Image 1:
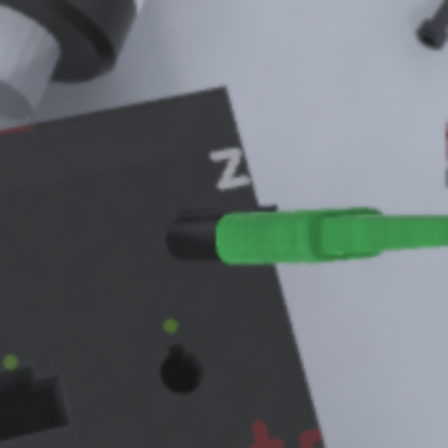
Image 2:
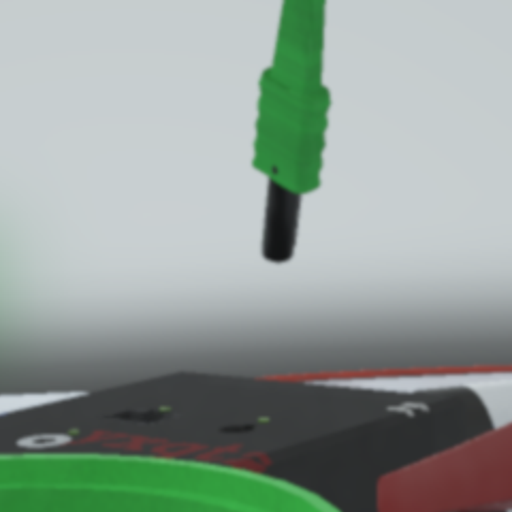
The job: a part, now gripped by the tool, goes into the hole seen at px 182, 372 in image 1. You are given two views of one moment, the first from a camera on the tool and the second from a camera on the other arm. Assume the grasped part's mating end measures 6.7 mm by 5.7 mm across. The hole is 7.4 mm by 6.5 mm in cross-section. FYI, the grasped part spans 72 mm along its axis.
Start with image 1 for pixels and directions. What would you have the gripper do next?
Tilt the part's rear end 28.9° to the left and 11.7° toward the top of the picture, pivoting on its bottom. Twist it 4.7° anticlockwise, as seen from its rear end. Shift the part 3.2 mm to the right and 12.1 mm toward the bottom of the picture. Then guide it straight in.

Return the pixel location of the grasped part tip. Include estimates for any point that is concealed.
(183, 239)

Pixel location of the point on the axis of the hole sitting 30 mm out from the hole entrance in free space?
(209, 328)

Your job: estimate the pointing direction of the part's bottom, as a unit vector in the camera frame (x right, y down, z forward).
[-0.59, 0.05, 0.81]

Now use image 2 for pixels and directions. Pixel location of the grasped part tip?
(277, 253)

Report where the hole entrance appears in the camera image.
(237, 429)

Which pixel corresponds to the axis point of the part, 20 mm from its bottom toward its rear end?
(288, 151)

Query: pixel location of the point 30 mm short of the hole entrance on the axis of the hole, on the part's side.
(229, 251)

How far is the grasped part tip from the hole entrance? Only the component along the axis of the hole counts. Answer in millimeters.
28.4 mm

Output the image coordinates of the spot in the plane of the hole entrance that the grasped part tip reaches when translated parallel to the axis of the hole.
(283, 416)

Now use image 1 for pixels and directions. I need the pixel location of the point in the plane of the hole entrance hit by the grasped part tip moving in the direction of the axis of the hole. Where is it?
(160, 290)

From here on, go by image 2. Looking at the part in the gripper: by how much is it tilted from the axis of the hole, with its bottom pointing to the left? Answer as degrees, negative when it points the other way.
6.4
